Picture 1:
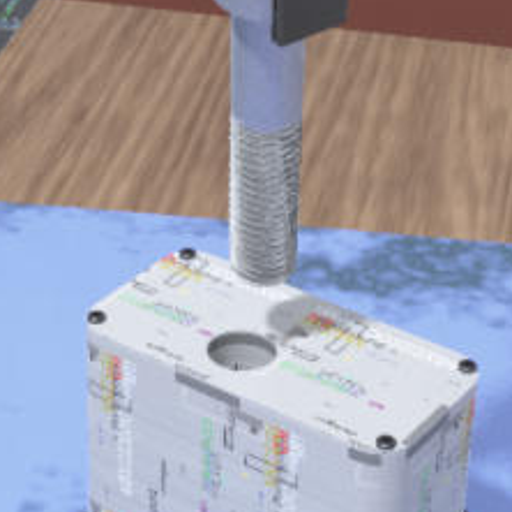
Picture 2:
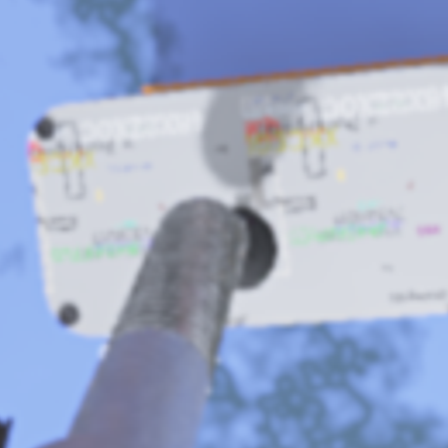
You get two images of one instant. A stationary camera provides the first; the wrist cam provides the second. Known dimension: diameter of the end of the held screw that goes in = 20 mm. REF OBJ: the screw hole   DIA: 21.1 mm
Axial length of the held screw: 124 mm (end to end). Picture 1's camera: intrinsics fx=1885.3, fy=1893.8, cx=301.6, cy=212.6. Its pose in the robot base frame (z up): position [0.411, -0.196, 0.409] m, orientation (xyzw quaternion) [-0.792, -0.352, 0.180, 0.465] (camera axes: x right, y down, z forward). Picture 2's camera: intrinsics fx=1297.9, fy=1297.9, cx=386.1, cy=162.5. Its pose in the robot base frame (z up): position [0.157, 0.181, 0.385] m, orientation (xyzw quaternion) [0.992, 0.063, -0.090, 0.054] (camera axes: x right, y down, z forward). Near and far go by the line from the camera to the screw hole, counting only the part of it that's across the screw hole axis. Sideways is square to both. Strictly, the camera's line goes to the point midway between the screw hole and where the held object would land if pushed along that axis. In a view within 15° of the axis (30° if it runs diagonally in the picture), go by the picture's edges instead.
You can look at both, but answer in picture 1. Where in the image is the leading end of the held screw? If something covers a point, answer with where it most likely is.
(263,263)
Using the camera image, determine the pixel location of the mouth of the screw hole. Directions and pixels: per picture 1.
(241,350)
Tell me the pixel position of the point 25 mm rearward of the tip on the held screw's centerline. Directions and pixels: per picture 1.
(264,204)
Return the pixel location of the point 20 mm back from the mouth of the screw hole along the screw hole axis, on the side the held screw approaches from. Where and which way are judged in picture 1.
(243,293)
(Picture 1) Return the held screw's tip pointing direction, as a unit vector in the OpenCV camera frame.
[-0.03, 0.68, 0.74]
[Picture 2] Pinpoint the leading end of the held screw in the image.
(202,237)
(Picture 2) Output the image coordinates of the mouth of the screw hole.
(236,248)
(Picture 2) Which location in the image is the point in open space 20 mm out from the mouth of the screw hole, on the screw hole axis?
(209,262)
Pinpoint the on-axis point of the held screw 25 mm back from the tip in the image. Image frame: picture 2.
(185,285)
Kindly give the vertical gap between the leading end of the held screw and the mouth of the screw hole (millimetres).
28
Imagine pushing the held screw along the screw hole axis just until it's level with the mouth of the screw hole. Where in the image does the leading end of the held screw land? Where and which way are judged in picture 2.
(240,219)
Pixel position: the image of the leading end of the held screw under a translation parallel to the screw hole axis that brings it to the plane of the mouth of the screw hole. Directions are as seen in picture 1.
(260,341)
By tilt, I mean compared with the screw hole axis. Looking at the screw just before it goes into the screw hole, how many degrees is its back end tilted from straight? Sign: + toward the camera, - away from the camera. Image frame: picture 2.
+3°
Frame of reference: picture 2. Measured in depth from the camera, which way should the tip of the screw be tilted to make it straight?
Toward the camera
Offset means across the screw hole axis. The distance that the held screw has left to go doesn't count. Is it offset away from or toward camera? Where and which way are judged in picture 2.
Toward
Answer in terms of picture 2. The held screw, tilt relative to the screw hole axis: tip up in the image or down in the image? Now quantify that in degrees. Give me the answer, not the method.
17° up
